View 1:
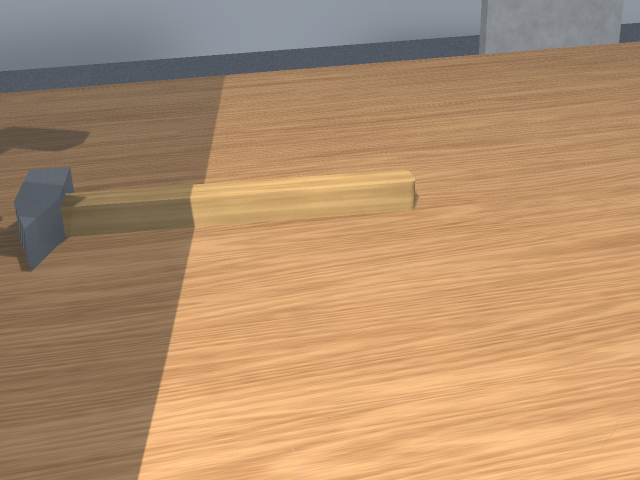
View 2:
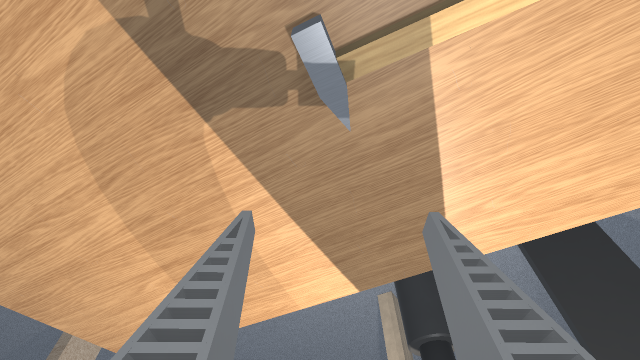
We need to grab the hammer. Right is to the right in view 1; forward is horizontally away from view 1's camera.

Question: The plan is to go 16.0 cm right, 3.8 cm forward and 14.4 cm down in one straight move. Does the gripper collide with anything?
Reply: Yes.
